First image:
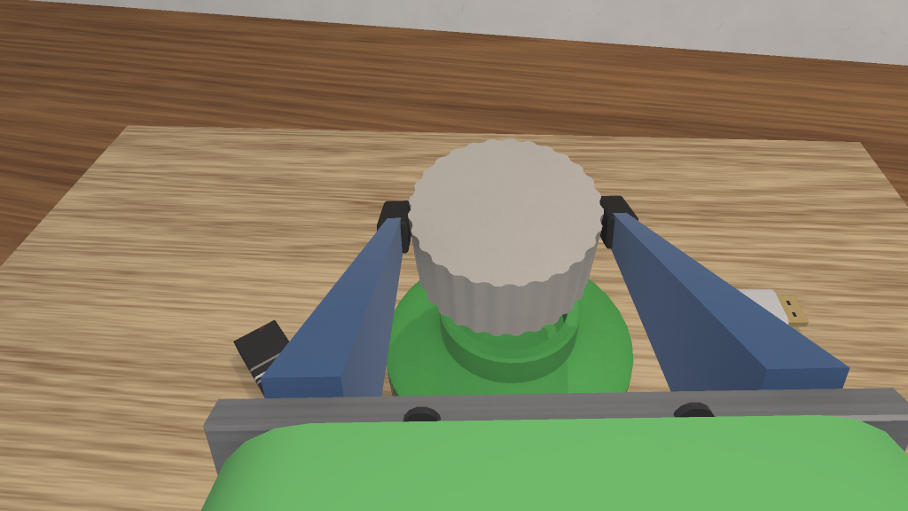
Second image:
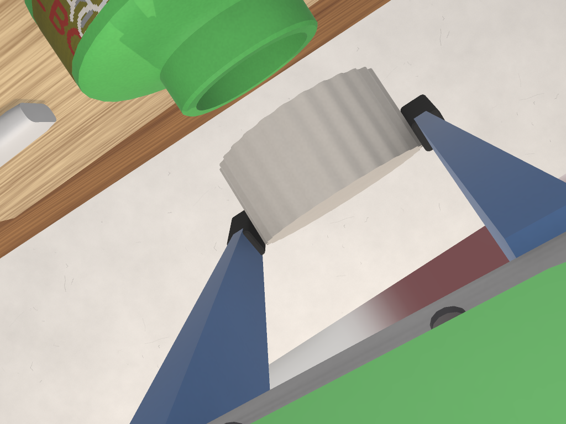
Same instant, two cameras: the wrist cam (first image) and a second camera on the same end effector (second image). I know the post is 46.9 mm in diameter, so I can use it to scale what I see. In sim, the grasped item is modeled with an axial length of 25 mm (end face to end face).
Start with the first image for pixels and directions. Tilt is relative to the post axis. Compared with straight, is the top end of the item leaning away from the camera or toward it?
Toward

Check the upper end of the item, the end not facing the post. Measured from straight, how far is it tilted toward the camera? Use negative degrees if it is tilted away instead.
9°

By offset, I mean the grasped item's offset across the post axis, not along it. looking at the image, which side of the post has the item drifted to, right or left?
left

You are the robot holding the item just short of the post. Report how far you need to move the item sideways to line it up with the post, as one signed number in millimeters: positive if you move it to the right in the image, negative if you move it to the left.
+2.9 mm

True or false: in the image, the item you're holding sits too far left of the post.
True
